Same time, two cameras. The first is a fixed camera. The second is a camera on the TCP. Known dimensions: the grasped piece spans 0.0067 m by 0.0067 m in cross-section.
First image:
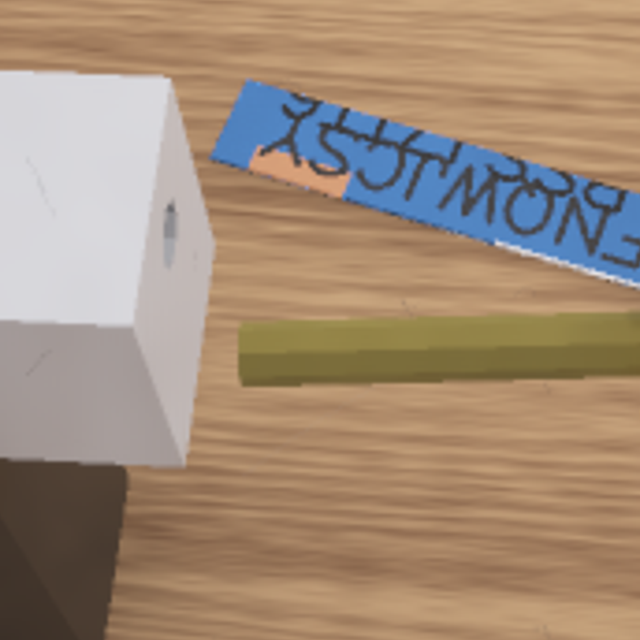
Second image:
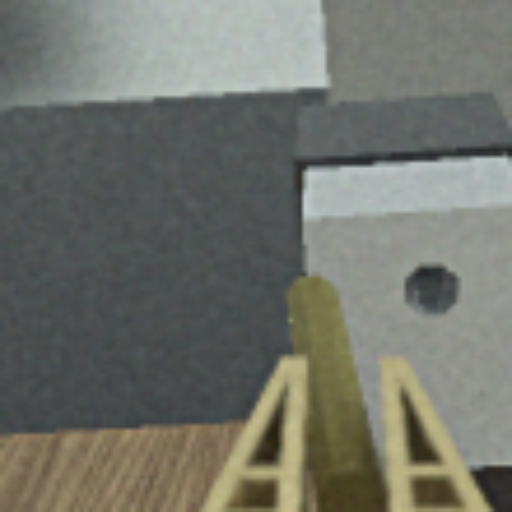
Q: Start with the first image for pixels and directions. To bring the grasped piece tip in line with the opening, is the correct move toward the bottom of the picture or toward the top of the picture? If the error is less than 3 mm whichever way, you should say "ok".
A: Up
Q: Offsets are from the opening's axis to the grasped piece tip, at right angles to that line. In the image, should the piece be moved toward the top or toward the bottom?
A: Top
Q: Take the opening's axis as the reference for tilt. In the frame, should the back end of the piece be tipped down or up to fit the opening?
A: down
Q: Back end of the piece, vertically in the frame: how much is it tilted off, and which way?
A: 4°, up
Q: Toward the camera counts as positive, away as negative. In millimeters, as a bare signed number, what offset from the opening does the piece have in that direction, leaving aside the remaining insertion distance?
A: 11
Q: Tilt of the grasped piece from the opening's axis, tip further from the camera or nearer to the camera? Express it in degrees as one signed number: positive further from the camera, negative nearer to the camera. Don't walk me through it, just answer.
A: -2
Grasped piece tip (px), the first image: (241, 354)
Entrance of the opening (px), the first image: (169, 235)
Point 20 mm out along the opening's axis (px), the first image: (339, 243)
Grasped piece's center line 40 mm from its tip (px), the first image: (600, 345)
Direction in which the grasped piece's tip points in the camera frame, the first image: [-1.00, 0.03, 0.01]
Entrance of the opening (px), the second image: (431, 290)
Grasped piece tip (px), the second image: (311, 298)
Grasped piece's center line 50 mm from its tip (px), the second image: (343, 460)
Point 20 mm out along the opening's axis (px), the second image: (441, 342)
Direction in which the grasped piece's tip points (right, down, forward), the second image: [-0.09, -0.37, 0.92]
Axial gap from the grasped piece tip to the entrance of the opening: 11 mm
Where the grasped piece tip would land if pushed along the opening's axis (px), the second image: (313, 273)
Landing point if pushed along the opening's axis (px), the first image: (145, 349)
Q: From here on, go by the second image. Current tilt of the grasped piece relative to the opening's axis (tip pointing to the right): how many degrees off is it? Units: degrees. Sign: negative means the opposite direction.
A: -5
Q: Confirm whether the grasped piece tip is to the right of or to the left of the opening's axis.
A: Left
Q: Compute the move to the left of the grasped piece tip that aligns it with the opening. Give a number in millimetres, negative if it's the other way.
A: -17
